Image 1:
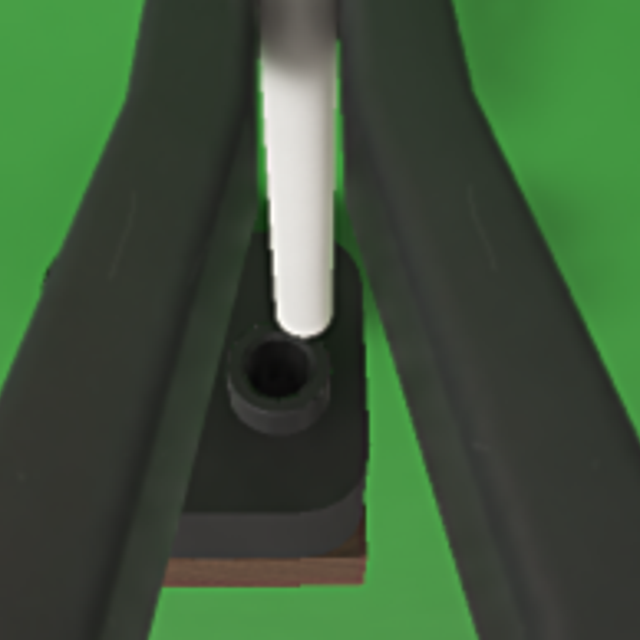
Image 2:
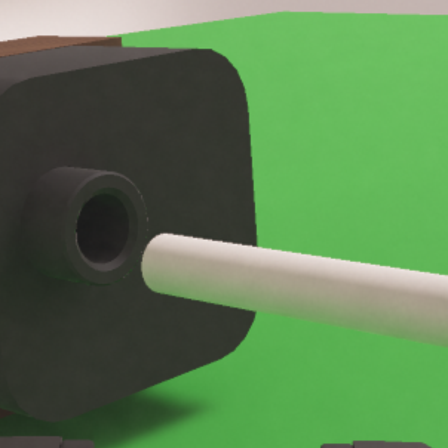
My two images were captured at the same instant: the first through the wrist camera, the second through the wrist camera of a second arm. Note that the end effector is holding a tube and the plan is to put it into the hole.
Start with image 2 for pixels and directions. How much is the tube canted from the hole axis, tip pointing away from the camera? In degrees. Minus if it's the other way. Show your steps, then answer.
If it were straight, the tube would be seen about 45° from end-on
It's seen about 45° from end-on
Its rear end leans 45 - 45 = 0°
=> 0
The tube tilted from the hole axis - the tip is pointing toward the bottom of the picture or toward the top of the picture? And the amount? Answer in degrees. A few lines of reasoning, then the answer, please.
Tip at [163, 263]
30 mm back along its center line: [338, 293]
If it were straight, that would be at [338, 293]
The difference has a component of 0.0 px toward the top of the picture
At about 8.38 px/mm, that's 0.0 / 8.38 = 0.0 mm
Its rear end leans asin(0.0 / 30) = 0° that way
=> 0°
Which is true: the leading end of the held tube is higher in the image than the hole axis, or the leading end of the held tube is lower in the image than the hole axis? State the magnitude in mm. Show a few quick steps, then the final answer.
Tip at [163, 263], hole at [107, 229]
Gap along the axis ≈ 15.7 mm
Pushed straight in, it lands at [86, 250]
Its miss has a component of 23.9 px toward the bottom of the picture
Scale that way ≈ 7.06 px/mm
Offset = 23.9 / 7.06 = 3.4 mm
=> 3.4 mm lower
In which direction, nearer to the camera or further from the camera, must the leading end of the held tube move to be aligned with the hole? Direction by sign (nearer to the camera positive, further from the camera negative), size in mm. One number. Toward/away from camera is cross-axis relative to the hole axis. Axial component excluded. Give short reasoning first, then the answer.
Image 2: tip at [163, 263], hole at [107, 229]
Image 1: tip at [304, 311], hole at [278, 366]
Let g be the gap along the axis, d the offset away from image 2's camera, and s the offset downward in image 2
s ≈ 3.4 mm
In image 2 it looks 8.0 mm out along the axis: 0.67 g + 0.74 d - 0.01 s = 8.0
In image 1 it looks 4.4 mm across the axis (right is positive): -0.92 d + 0.38 s = 4.4
Solving: g = 15.7 mm, d = -3.4 mm
=> -3.4
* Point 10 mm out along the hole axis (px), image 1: [276, 340]
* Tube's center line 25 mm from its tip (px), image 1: [302, 228]
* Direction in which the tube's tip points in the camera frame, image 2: [-0.72, -0.18, 0.67]
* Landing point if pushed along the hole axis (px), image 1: [305, 353]
